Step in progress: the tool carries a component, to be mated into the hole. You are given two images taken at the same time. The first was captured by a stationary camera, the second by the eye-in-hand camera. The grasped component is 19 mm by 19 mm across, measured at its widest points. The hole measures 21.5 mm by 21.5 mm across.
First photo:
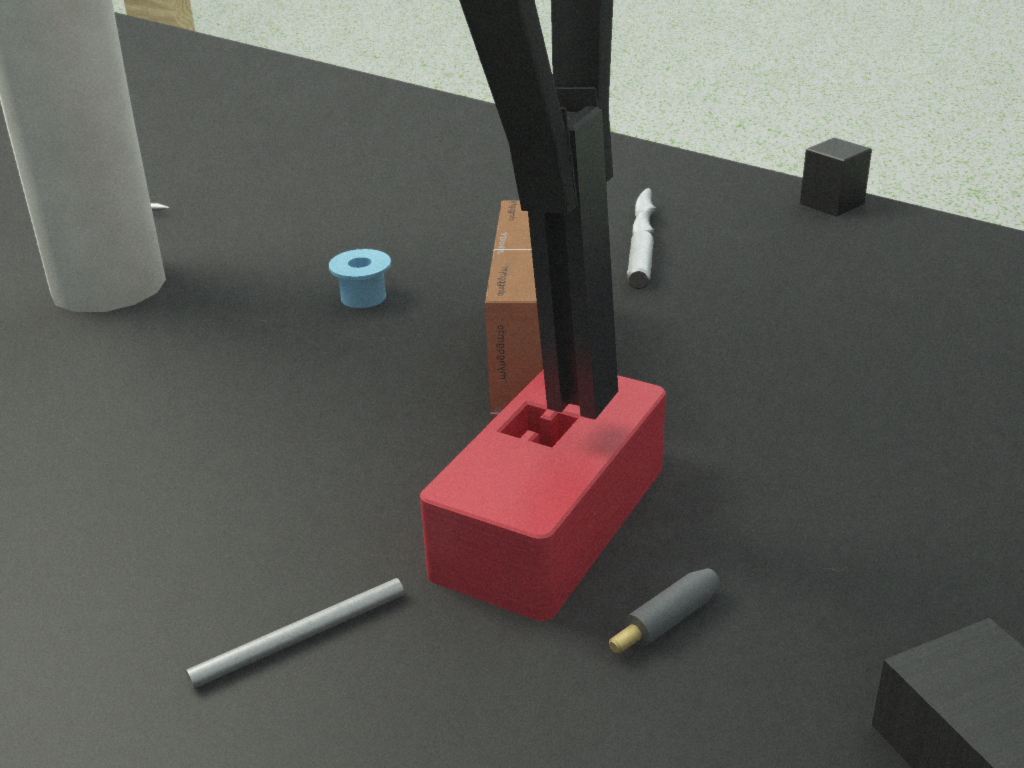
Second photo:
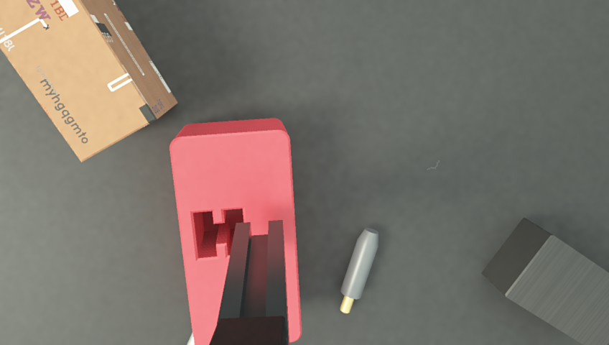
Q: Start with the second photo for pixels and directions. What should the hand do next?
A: Tilt the component's tail end 3.0° right and 2.5° toward the camera, pivoting on its tip. Move the component 1.76 cm left and 0.26 cm away from the camera. Then guide it straight in.
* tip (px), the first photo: [583, 402]
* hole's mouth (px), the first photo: [539, 423]
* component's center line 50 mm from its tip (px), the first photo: [573, 278]
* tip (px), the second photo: [261, 241]
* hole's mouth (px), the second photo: [220, 234]
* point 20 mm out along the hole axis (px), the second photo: [217, 252]
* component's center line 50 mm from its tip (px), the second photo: [257, 307]
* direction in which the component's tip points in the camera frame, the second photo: [-0.06, -0.29, 0.96]
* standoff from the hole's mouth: 1.38 cm
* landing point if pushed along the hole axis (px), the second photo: [260, 229]
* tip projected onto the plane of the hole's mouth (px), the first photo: [583, 434]
